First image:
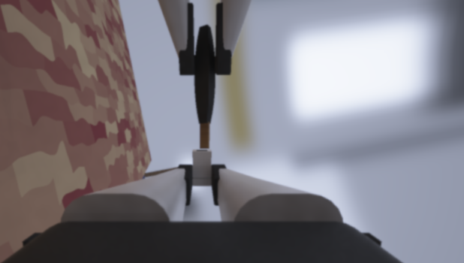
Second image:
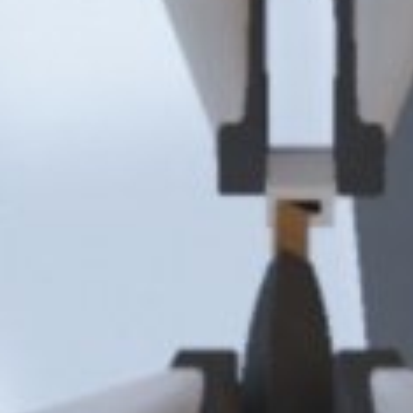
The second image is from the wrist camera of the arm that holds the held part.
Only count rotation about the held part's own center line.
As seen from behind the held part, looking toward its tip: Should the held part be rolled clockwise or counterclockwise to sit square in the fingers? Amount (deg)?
31° counterclockwise
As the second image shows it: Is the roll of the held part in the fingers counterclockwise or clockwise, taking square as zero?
Clockwise
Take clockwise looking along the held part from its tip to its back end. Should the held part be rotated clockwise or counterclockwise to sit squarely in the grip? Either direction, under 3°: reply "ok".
Clockwise
